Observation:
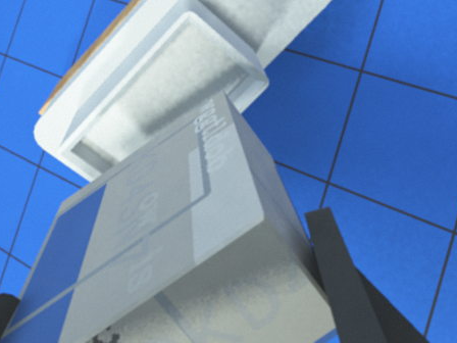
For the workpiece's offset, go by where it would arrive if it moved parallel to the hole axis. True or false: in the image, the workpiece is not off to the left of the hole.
True
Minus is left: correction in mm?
-2.4 mm
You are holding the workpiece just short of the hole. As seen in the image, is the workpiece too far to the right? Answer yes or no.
Yes
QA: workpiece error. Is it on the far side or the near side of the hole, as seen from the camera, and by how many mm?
Far side, 4.1 mm
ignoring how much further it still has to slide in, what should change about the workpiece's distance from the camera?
make it closer
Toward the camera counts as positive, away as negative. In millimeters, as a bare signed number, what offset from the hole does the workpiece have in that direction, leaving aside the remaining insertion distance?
-4.1
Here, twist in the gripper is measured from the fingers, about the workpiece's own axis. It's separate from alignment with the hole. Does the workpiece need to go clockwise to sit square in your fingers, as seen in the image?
Yes
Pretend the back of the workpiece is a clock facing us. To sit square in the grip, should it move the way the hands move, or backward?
It should move the way the hands move, 18°.
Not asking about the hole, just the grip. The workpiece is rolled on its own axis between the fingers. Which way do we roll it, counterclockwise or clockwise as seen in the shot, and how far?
Clockwise, 18°
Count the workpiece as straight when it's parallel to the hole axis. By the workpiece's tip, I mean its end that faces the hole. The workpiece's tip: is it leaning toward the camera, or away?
away
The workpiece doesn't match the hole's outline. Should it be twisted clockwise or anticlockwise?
anticlockwise
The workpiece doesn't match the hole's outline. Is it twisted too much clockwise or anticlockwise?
clockwise
